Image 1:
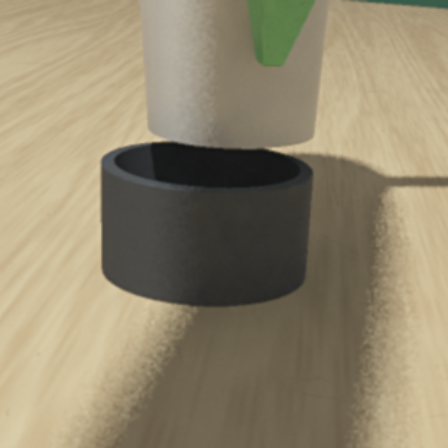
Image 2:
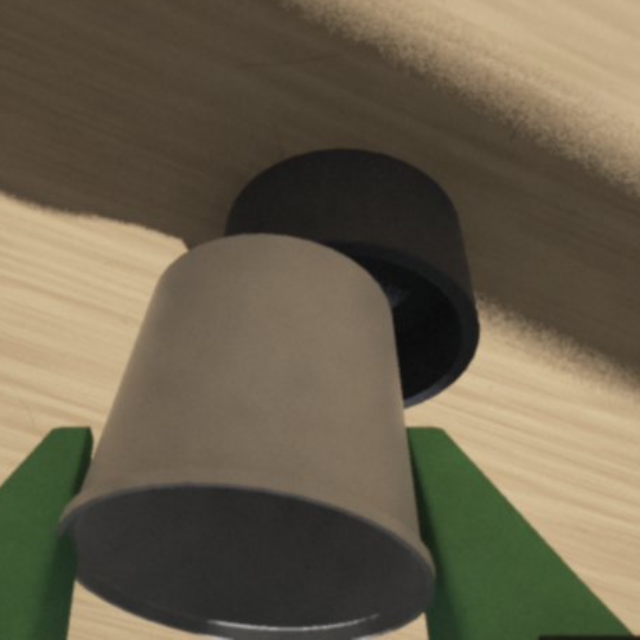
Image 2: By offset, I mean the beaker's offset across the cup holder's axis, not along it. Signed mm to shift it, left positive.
-15 mm
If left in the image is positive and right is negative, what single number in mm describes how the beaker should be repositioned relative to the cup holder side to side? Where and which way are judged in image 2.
-15 mm
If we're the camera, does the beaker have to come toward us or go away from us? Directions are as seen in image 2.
away from us
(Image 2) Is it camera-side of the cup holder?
Yes.
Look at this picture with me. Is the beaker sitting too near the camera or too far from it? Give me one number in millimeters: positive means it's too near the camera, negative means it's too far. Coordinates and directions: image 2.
+11 mm
